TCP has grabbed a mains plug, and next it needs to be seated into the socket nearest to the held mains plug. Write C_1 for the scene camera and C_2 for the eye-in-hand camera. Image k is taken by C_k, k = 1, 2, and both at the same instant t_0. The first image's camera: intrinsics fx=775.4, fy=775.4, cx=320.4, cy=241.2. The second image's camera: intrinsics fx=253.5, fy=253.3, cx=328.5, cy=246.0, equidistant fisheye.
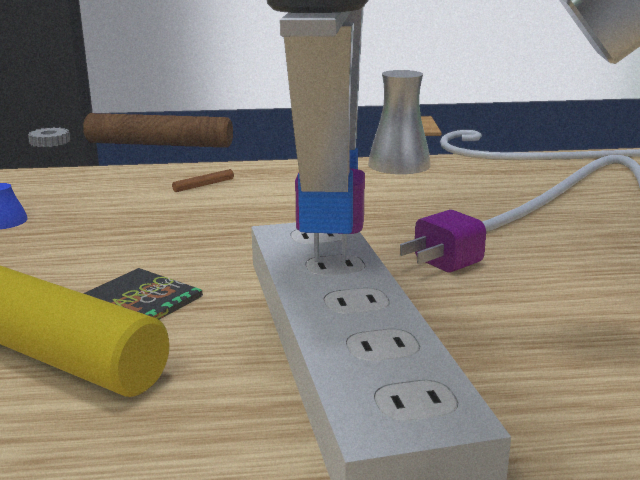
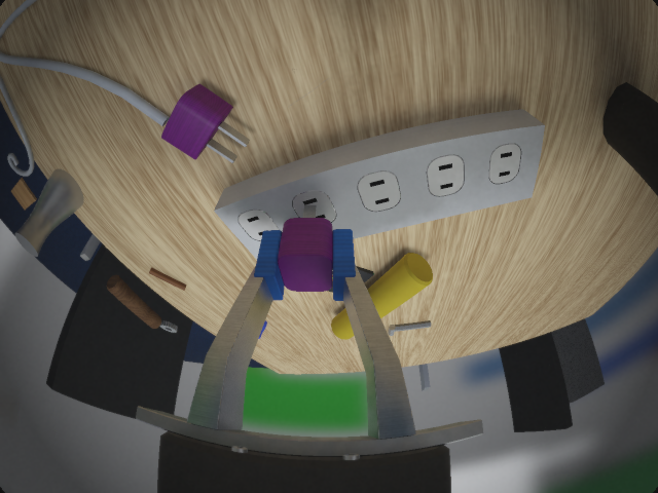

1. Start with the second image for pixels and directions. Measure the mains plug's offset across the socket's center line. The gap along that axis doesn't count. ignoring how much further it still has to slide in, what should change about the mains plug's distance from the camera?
make it closer
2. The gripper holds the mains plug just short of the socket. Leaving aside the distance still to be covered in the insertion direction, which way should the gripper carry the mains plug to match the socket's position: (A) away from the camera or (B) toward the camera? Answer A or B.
B
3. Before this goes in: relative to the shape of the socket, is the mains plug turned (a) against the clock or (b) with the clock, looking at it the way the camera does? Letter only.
b
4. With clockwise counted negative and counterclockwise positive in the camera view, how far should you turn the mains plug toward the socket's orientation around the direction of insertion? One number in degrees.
+19°
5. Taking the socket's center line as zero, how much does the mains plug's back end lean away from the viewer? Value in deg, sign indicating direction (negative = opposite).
0
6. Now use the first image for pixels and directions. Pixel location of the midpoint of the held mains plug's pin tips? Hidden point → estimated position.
[330, 260]
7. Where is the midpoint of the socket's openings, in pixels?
[335, 264]
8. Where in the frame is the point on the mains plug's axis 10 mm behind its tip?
[330, 240]
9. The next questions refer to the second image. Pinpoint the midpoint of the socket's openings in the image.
[314, 209]
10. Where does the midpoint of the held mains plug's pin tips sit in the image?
[311, 214]
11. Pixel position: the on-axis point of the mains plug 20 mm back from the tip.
[308, 241]
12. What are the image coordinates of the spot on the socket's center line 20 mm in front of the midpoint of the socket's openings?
[312, 236]
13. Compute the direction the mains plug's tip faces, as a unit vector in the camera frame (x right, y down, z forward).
[0.01, -0.76, 0.65]
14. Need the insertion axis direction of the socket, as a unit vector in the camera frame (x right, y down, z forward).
[0.00, -0.76, 0.65]
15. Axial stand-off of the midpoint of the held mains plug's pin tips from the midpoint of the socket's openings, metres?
0.0012 m
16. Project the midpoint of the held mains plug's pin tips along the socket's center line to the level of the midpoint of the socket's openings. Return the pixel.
[311, 213]
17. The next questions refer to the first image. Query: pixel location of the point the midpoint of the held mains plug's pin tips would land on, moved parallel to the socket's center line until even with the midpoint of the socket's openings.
[330, 262]
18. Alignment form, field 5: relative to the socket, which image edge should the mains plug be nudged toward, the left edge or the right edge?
Right edge
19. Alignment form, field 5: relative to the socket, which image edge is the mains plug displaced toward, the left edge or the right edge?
Left edge
